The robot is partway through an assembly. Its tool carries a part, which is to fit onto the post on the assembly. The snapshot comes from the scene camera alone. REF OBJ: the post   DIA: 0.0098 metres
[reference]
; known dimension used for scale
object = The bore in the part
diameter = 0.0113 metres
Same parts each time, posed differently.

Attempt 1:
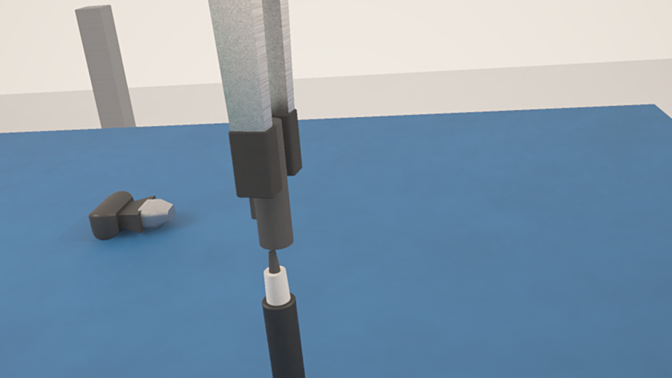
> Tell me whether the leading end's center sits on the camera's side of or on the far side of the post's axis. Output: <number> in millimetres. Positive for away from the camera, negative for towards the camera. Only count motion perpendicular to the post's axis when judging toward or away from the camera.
-1
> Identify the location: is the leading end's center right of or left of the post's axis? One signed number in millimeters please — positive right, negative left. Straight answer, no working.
2
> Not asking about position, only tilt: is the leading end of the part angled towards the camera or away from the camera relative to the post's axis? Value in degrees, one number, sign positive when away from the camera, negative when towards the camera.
-2

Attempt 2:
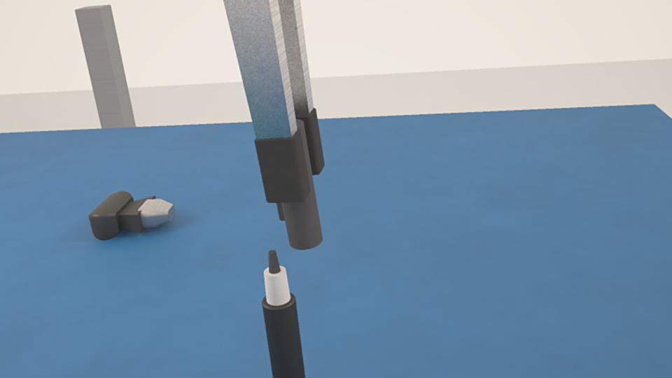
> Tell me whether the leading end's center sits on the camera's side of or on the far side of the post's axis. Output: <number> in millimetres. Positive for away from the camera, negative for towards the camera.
0
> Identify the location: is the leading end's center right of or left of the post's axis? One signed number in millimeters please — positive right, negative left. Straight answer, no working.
14
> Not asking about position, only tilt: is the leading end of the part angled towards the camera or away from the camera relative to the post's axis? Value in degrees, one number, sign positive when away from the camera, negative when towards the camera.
1

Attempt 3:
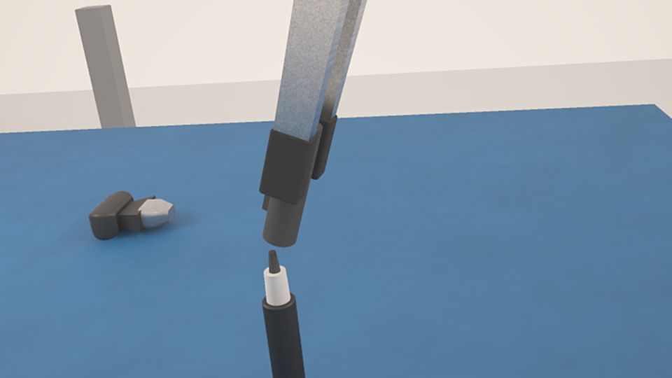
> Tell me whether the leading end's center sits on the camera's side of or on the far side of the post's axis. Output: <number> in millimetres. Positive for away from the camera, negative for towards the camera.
-2
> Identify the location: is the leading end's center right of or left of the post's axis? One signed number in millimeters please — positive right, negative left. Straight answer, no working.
4
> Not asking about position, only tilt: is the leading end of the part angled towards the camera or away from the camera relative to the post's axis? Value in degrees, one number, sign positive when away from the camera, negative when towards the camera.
7
